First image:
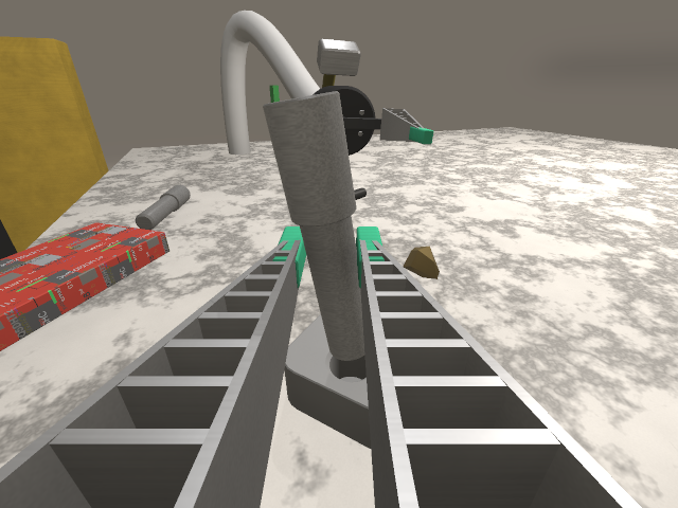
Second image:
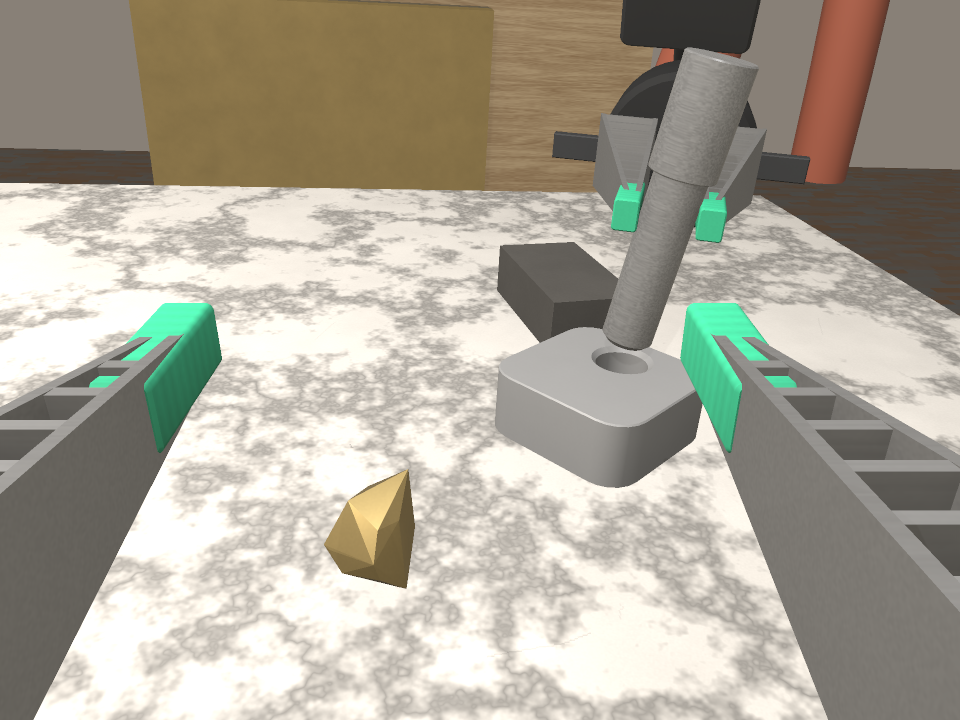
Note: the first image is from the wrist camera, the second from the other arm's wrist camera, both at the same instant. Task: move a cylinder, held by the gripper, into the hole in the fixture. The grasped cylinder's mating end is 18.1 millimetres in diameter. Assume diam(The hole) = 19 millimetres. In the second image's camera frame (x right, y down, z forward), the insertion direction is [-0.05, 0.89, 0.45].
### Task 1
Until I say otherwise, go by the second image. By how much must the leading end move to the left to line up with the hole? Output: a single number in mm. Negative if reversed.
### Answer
0.1
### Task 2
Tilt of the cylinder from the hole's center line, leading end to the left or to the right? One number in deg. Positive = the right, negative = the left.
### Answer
-9
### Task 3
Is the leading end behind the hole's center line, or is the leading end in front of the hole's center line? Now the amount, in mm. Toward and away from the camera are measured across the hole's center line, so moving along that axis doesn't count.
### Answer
In front, 0.1 mm
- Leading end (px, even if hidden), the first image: (350, 347)
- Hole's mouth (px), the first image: (351, 361)
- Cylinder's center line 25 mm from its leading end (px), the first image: (341, 300)
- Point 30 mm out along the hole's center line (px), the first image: (351, 305)
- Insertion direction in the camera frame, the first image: [0.00, 0.89, 0.45]
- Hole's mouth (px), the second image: (622, 359)
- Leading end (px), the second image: (625, 340)
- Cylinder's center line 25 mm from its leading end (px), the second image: (647, 277)
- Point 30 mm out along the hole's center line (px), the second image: (634, 282)
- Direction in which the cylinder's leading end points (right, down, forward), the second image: [-0.20, 0.85, 0.48]
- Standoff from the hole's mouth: 7.7 mm
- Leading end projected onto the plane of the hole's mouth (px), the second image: (622, 359)
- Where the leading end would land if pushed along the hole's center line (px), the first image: (350, 361)
